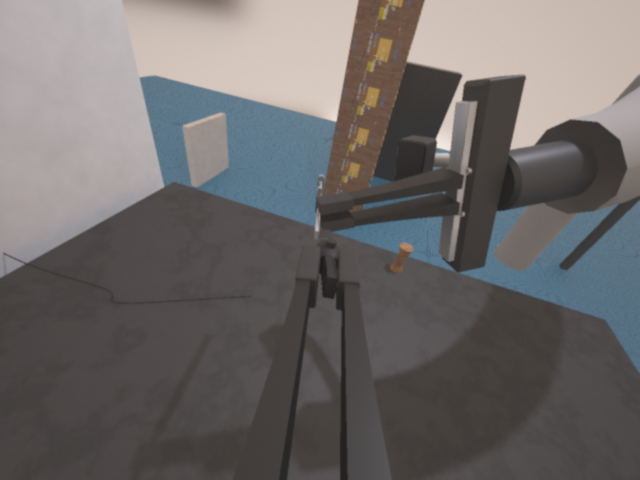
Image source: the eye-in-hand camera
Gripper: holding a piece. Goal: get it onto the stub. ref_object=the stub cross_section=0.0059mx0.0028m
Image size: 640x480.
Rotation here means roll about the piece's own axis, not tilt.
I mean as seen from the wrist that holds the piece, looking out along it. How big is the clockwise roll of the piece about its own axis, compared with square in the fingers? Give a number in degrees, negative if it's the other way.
9
